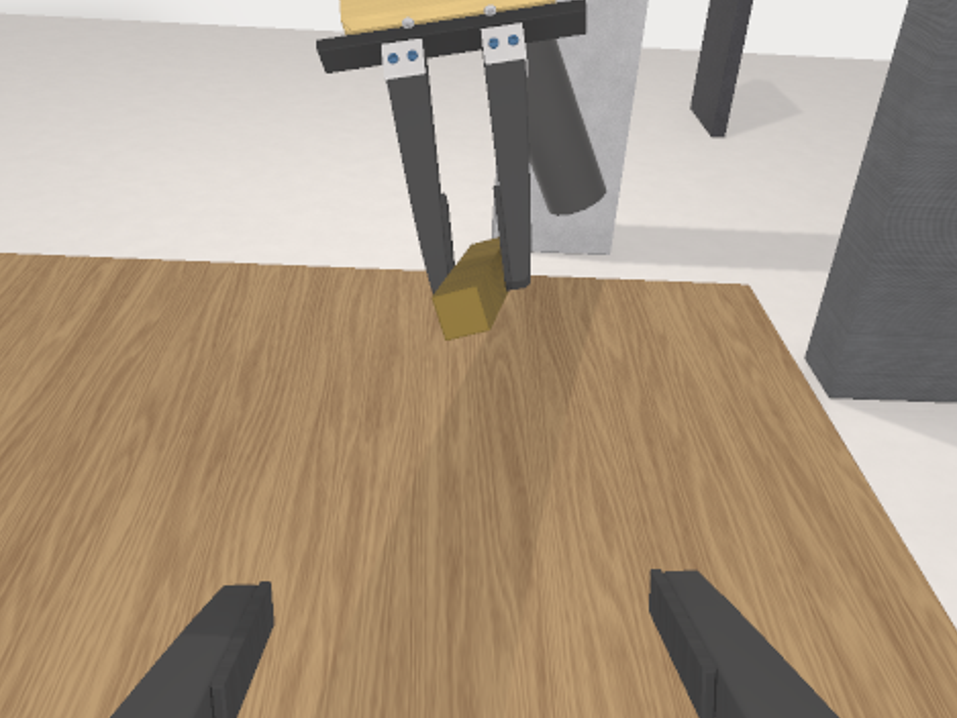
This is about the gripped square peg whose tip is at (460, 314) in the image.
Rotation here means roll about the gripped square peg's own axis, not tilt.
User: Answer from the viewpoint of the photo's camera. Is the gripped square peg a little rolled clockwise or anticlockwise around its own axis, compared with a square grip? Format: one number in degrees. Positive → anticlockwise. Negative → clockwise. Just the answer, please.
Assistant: 9
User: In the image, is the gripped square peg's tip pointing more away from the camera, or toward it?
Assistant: Toward
